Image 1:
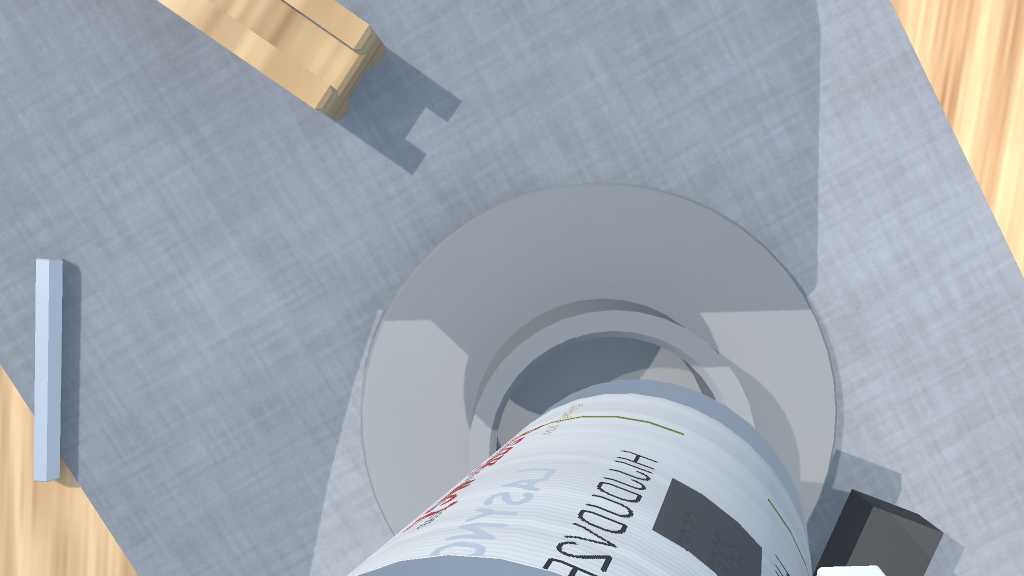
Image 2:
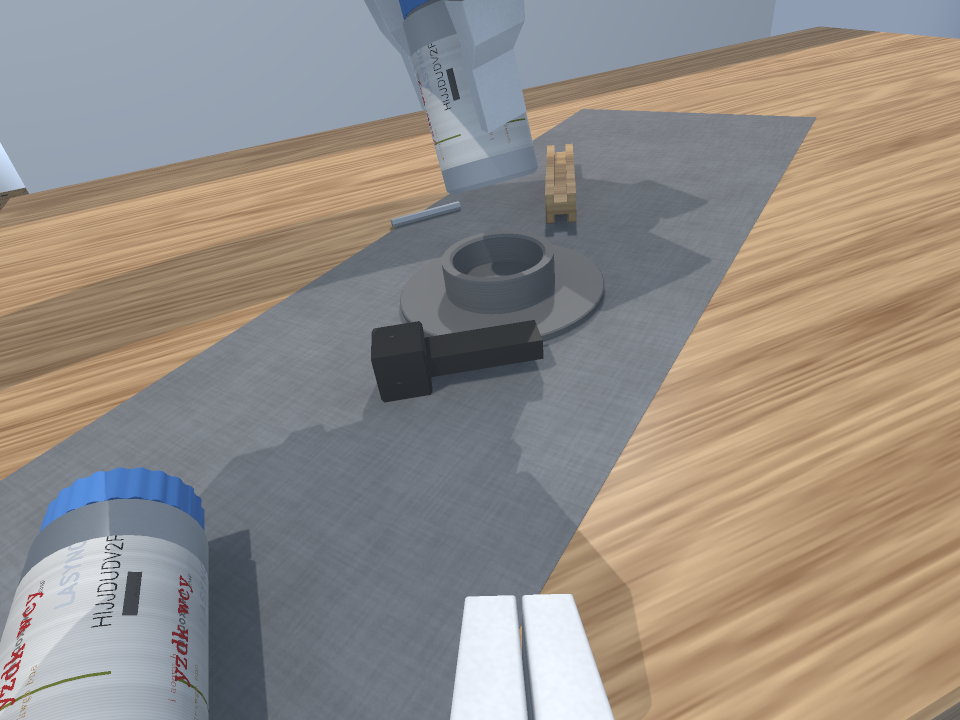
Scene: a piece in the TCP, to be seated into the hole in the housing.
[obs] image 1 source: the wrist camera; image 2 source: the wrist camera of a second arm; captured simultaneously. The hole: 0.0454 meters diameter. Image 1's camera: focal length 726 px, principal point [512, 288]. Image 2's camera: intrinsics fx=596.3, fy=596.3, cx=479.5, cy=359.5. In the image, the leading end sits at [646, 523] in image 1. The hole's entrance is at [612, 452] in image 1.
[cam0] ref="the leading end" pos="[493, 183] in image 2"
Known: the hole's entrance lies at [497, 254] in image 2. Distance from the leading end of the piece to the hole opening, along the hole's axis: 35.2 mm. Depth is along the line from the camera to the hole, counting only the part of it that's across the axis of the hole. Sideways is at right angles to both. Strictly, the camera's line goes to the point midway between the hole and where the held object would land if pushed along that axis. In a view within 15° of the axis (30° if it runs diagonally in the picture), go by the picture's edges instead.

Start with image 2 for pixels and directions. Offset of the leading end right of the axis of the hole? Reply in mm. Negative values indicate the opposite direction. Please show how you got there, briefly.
Leading end at [493, 183], hole at [497, 254]
Gap along the axis ≈ 35.2 mm
Pushed straight in, it lands at [499, 252]
Its miss has a component of 2.7 px right
Scale that way ≈ 2.01 px/mm
Offset = 2.7 / 2.01 = 1.3 mm
Final answer: 1.3
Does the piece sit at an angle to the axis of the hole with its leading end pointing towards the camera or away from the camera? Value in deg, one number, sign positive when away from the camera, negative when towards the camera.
-19
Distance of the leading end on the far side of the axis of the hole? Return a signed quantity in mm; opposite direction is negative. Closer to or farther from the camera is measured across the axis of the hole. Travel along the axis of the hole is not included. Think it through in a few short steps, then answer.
Image 2: leading end at [493, 183], hole at [497, 254]
Image 1: leading end at [646, 523], hole at [612, 452]
Let g be the gap along the axis, d the offset away from image 2's camera, and s the offset to the right in image 2
s ≈ 1.4 mm
In image 2 it looks 32.1 mm out along the axis: 0.9 g + 0.43 d = 32.1
In image 1 it looks 11.1 mm out along the axis: 0.36 g - 0.73 d - 0.59 s = 11.1
Solving: g = 35.2 mm, d = 1.0 mm
Final answer: 1.0
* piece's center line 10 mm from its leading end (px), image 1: [634, 552]
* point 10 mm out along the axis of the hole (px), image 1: [620, 471]
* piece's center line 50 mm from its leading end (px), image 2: [465, 68]
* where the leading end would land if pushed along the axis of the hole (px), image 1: [611, 444]
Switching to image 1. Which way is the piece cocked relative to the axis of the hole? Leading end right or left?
right
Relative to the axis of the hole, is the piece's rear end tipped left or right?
left
